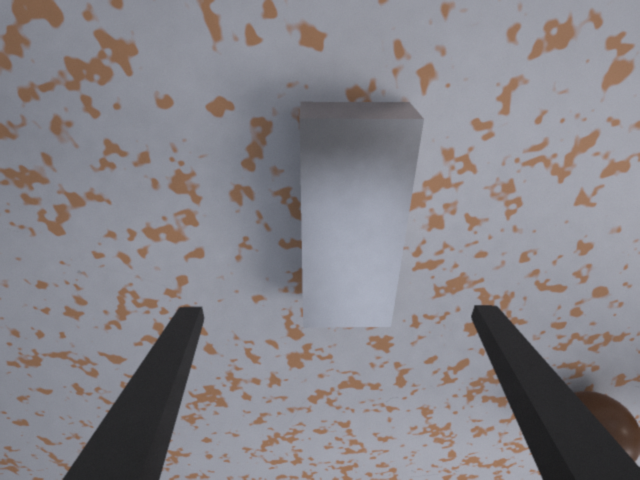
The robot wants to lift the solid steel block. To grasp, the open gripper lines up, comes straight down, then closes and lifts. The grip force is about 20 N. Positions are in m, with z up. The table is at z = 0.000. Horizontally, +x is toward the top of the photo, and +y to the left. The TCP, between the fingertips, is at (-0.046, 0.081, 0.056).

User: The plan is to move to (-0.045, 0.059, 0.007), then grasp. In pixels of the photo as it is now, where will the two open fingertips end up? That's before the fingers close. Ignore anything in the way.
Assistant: (281, 224) and (482, 224)

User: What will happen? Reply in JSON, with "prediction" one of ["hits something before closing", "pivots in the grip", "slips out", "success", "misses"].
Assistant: {"prediction": "success"}
